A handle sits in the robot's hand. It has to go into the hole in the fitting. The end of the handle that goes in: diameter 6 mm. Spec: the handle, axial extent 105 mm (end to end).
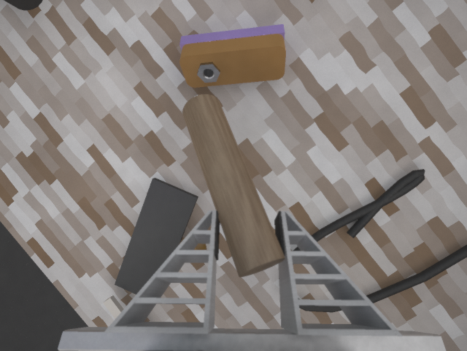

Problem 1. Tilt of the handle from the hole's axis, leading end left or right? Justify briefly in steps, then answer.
Leading end at x=197, y=98
50 mm back along its center line: x=221, y=161
If it were straight, that would be at x=189, y=167
The difference has a component of 31.4 px right
At about 1.92 px/mm, that's 31.4 / 1.92 = 16.4 mm
Its back end leans asin(16.4 / 50) = 19° that way, so its leading end points left
=> Left
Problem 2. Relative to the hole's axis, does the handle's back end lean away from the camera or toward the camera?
Toward
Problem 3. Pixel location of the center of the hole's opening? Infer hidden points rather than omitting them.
x=208, y=73
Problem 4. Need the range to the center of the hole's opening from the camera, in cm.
17.5 cm
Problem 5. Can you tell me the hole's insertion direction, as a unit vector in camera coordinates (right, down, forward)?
[0.01, -0.87, 0.48]
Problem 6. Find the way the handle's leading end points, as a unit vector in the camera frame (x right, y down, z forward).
[-0.33, -0.82, 0.48]
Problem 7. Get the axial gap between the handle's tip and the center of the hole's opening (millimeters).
23.5 mm
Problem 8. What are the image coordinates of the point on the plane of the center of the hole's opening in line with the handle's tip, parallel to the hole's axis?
x=200, y=73
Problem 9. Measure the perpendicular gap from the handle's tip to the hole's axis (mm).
5.5 mm
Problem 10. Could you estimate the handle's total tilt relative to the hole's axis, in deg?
20°
